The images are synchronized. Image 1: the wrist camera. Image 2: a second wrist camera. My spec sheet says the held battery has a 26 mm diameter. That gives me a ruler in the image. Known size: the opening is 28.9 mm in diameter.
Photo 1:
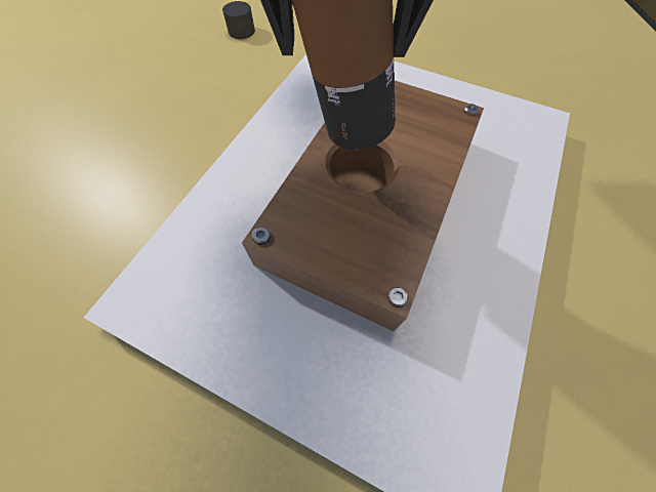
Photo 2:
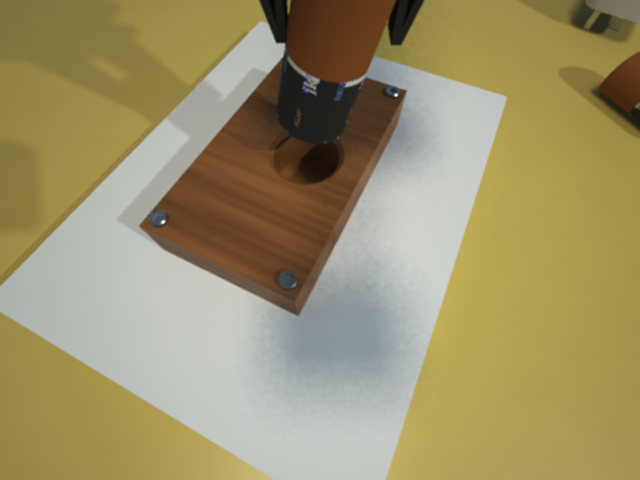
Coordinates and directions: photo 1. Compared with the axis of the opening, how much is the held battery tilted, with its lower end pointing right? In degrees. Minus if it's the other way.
+13
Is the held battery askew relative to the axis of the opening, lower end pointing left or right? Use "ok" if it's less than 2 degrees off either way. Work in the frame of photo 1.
Right
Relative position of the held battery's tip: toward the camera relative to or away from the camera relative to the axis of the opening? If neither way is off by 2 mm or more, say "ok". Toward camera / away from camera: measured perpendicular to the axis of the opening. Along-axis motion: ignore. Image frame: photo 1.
ok
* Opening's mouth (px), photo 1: (362, 162)
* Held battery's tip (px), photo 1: (360, 124)
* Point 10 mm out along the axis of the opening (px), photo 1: (364, 145)
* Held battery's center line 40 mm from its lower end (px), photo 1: (343, 7)
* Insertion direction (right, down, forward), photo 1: [-0.01, 0.45, 0.89]
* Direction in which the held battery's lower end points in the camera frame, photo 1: [0.21, 0.45, 0.87]
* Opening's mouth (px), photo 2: (306, 153)
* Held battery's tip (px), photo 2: (311, 117)
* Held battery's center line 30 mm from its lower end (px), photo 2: (332, 37)
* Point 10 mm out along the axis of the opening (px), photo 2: (305, 136)
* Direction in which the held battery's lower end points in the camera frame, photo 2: [-0.23, 0.42, 0.88]
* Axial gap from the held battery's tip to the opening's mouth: 20.2 mm
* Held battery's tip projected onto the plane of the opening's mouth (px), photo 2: (312, 154)
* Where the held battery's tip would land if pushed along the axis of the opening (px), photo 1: (355, 161)
